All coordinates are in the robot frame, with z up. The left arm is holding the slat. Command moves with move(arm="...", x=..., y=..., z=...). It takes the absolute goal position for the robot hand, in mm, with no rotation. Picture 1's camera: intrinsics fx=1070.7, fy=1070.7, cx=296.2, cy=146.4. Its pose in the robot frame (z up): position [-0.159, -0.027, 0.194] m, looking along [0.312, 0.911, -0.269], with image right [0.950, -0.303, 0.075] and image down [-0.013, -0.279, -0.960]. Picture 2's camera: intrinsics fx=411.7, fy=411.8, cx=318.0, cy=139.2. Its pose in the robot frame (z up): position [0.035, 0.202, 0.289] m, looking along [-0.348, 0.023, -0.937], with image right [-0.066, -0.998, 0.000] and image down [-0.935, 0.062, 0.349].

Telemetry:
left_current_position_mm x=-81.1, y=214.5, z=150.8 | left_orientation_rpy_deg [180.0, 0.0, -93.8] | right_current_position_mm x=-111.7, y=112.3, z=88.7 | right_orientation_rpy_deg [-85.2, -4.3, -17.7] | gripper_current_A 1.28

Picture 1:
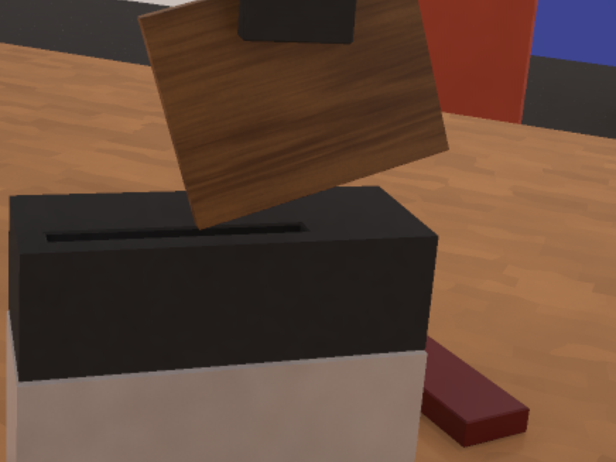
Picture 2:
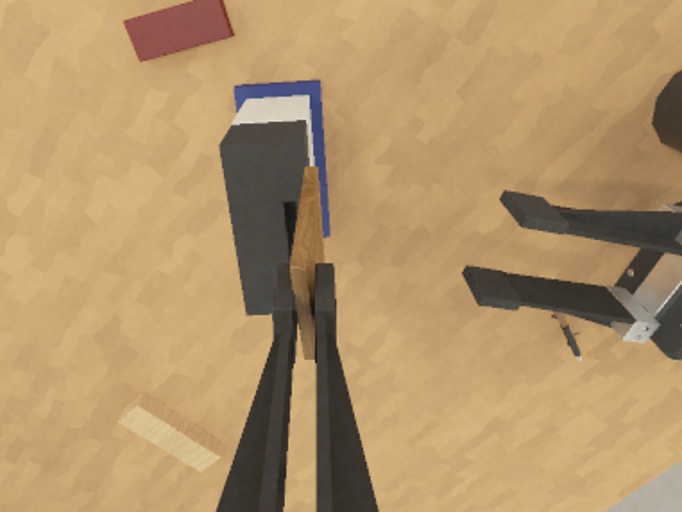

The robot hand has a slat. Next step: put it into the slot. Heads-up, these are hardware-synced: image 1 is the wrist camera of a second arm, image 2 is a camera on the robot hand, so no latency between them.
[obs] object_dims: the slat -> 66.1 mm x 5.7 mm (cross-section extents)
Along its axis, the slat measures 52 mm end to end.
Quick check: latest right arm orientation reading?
[-85.2, -4.3, -17.7]
